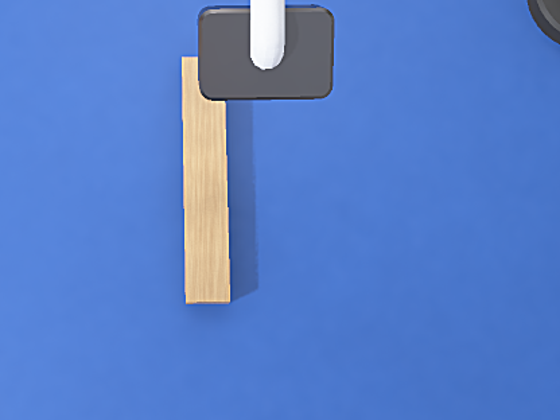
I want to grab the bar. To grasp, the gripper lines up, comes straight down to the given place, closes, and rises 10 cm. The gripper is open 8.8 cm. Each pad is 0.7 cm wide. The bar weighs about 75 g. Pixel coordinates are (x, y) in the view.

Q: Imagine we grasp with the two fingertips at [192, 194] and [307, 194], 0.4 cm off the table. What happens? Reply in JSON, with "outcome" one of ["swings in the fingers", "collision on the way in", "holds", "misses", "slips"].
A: {"outcome": "collision on the way in"}
